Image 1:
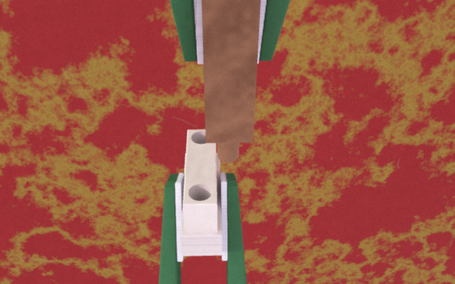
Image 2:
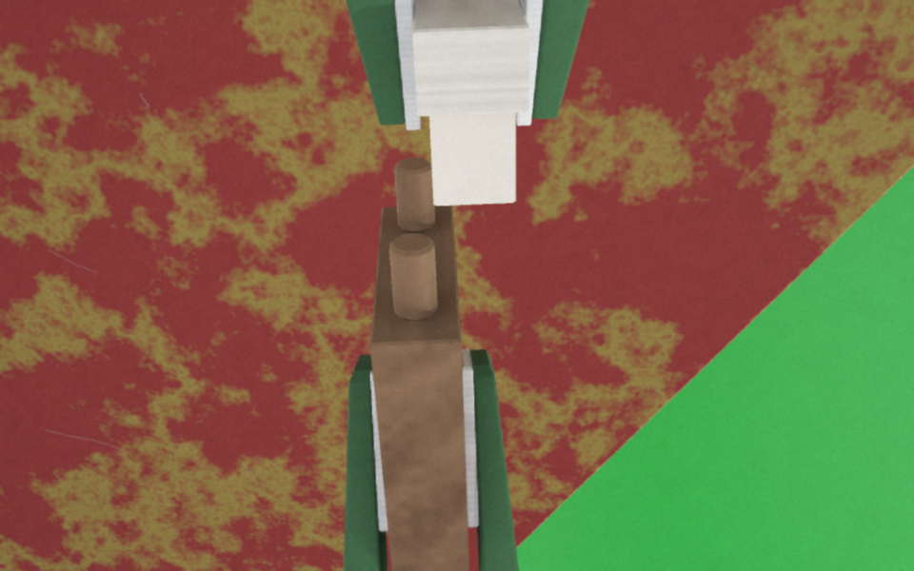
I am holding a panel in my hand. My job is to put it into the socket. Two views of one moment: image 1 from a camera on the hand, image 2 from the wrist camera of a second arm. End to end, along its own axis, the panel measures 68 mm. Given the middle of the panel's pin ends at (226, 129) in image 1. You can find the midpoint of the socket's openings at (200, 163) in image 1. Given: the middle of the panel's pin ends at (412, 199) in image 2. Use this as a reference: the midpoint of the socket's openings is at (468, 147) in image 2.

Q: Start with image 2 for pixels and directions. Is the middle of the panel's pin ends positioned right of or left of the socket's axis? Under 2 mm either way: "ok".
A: Left
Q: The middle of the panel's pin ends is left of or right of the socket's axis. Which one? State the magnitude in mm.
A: 9 mm left
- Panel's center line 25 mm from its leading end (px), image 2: (420, 327)
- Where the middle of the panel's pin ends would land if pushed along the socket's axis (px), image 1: (226, 153)
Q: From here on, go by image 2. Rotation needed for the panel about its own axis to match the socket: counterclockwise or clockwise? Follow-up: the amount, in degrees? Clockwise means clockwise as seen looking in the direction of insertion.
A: 0°
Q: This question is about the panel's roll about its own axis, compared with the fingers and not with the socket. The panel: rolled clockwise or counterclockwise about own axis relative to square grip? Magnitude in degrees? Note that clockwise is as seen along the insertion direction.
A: 0°
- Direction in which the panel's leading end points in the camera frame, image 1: [-0.01, 0.78, 0.62]
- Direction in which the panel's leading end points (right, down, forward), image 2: [-0.03, -0.85, -0.52]
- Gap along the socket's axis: 11 mm
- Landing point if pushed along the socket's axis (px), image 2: (408, 137)
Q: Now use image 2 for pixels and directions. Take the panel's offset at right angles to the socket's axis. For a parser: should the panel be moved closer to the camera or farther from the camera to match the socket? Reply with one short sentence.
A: It should be moved closer to the camera.
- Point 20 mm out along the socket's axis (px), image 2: (471, 262)
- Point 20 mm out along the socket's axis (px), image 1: (199, 116)
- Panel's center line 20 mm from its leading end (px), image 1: (227, 79)
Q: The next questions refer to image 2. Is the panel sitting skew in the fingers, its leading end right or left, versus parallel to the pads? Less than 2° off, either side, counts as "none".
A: none
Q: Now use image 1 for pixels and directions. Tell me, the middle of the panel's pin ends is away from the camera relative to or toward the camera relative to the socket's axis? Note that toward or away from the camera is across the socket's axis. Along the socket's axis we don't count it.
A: Away
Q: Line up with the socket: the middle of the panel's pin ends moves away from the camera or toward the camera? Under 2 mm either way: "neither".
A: Toward
